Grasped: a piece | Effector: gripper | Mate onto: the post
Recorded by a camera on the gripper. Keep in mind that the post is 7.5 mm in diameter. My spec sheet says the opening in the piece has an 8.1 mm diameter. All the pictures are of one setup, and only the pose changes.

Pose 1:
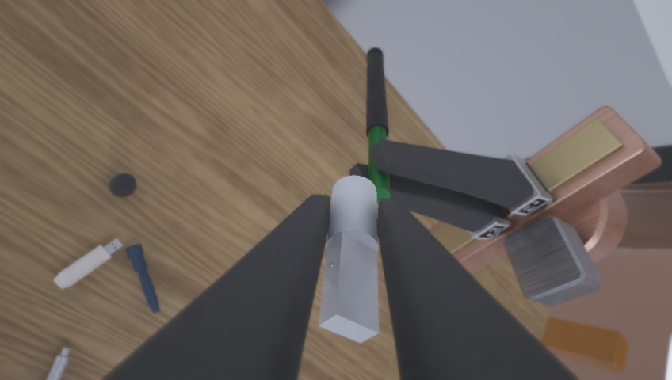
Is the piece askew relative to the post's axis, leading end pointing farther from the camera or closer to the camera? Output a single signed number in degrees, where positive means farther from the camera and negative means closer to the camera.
0
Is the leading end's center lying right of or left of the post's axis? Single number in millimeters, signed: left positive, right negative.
8.5
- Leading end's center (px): (354, 191)
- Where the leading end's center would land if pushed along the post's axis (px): (354, 190)
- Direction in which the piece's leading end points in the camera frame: [0.05, -0.65, 0.75]

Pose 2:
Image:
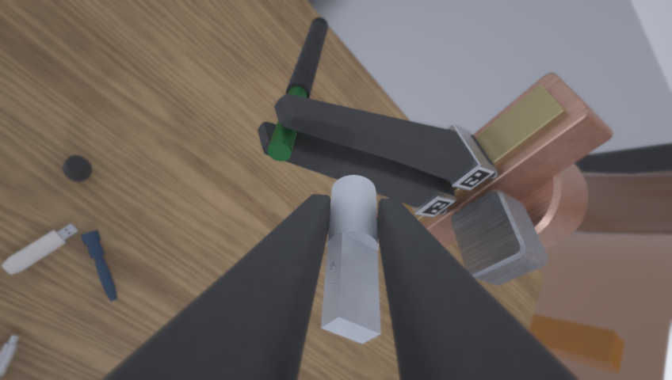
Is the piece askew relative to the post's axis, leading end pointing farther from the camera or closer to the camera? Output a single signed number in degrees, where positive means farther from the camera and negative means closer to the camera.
-2
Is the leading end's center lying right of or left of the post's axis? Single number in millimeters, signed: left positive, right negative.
-26.3
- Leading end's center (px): (353, 191)
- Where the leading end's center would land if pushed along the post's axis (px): (353, 189)
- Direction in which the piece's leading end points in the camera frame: [0.03, -0.67, 0.74]

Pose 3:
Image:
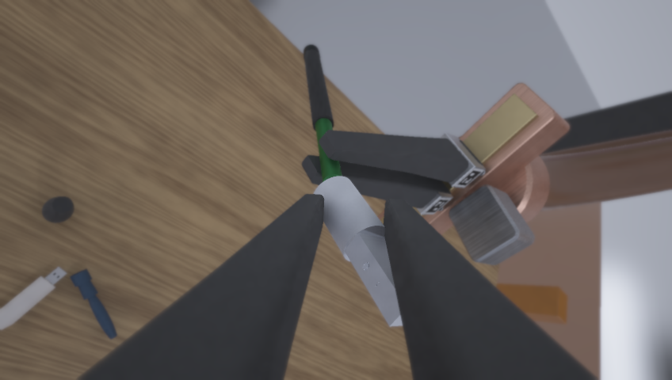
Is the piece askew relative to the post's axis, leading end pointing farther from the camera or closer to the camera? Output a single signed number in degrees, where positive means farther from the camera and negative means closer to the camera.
-3
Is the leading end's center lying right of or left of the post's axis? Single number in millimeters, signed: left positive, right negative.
0.8
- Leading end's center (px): (332, 193)
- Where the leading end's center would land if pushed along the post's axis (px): (329, 172)
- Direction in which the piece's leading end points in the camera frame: [-0.43, -0.60, 0.67]

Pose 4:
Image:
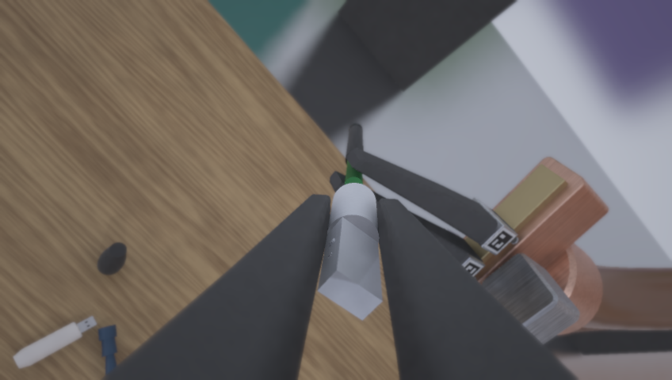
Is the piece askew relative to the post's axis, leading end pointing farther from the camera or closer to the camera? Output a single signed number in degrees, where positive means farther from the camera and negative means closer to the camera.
-3
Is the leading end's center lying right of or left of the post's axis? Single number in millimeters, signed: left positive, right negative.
-0.4
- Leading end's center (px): (354, 202)
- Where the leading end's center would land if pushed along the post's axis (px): (354, 182)
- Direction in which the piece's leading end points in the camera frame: [0.05, -0.37, 0.93]

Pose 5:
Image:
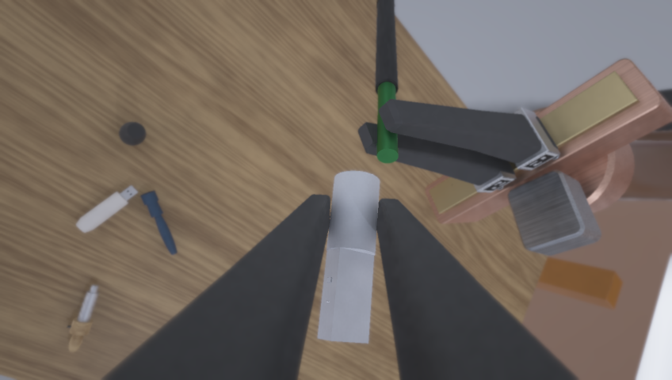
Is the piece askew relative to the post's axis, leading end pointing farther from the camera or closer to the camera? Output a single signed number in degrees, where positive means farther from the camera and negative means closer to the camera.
-20
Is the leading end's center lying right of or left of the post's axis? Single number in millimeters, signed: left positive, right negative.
10.1
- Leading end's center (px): (357, 179)
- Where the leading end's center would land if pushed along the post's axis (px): (358, 153)
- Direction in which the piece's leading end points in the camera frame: [0.09, -0.93, 0.35]

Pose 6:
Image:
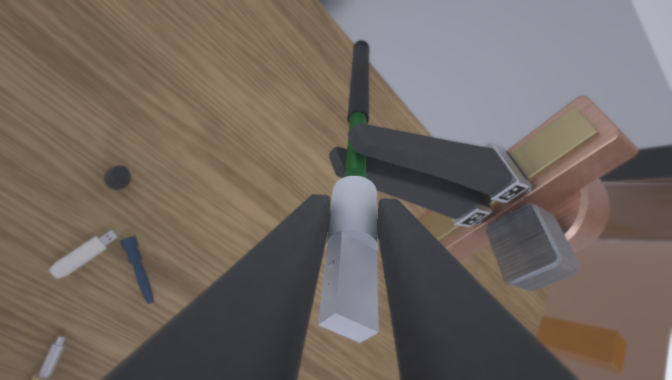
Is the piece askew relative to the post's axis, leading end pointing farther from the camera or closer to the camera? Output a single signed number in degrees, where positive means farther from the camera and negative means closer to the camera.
0
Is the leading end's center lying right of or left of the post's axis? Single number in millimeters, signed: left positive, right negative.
0.0
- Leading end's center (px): (354, 192)
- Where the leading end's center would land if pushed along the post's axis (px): (355, 175)
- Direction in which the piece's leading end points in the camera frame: [0.05, -0.65, 0.76]

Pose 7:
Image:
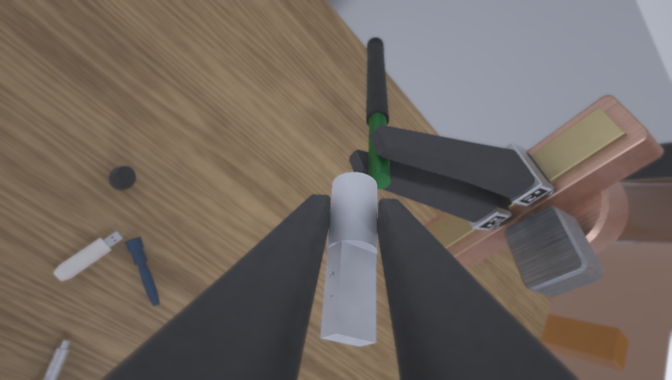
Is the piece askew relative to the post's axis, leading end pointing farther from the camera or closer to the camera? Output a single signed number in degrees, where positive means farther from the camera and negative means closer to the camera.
-14
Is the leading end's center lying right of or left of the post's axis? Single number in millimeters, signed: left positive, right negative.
8.3
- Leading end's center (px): (354, 184)
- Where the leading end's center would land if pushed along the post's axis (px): (355, 179)
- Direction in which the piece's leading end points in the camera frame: [0.05, -0.82, 0.58]

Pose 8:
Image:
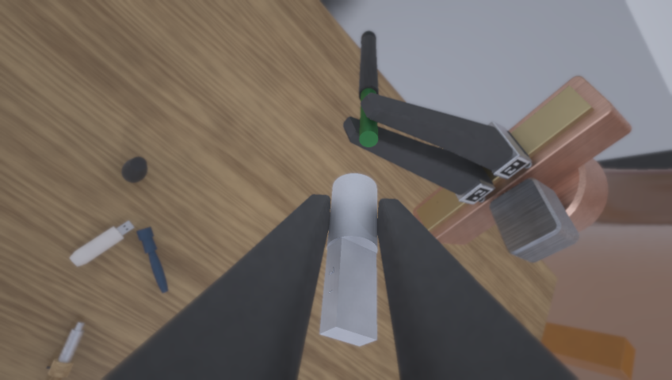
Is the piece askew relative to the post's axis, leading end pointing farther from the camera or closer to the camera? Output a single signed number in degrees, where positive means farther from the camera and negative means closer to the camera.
-10
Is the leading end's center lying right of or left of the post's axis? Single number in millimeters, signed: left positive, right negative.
4.6
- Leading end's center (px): (354, 187)
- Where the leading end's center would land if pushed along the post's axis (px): (356, 143)
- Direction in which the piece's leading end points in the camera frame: [0.05, -0.75, 0.66]
